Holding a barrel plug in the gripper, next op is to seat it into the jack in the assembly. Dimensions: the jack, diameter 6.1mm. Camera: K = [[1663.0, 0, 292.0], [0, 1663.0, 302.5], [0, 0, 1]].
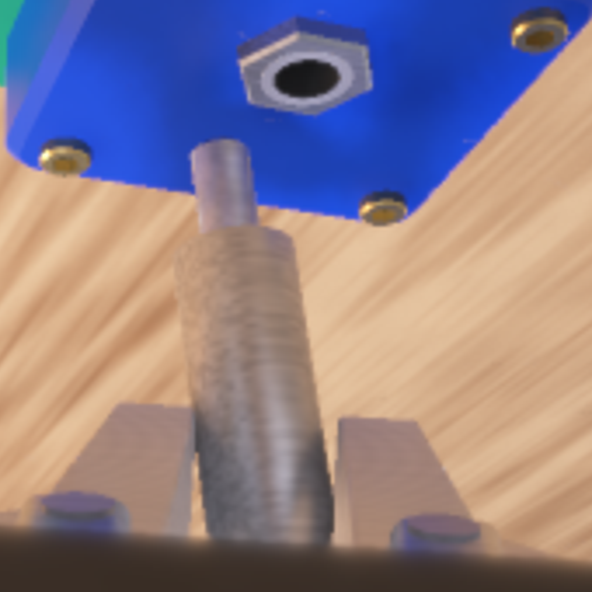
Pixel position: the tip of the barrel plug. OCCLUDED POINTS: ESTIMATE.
(218, 146)

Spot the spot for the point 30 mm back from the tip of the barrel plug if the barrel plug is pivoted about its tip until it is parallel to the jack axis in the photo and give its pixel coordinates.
(233, 443)

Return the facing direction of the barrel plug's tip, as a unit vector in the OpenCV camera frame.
[-0.14, -0.91, 0.38]

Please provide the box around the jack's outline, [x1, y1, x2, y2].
[272, 58, 340, 98]

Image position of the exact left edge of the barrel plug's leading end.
(198, 149)

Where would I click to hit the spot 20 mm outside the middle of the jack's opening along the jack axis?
(322, 275)

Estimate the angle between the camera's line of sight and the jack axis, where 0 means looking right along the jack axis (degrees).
55°

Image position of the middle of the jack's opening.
(306, 78)

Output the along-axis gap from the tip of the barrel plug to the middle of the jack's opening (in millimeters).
1 mm

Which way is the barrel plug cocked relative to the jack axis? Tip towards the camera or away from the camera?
towards

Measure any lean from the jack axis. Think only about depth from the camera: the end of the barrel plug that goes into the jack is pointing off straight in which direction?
Toward the camera

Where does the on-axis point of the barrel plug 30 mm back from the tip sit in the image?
(261, 450)

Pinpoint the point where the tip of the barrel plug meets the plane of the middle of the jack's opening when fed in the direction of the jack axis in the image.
(218, 134)

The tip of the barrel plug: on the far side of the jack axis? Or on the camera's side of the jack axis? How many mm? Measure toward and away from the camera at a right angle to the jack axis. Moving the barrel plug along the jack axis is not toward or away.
far side, 8 mm

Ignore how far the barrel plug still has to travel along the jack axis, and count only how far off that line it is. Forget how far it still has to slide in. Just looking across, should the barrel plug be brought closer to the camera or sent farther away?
closer

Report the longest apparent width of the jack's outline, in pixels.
68 px

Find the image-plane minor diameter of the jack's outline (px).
39 px

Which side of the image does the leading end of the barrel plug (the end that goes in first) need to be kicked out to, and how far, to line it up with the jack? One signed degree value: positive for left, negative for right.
-4°

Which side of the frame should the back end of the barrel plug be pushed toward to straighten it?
Left
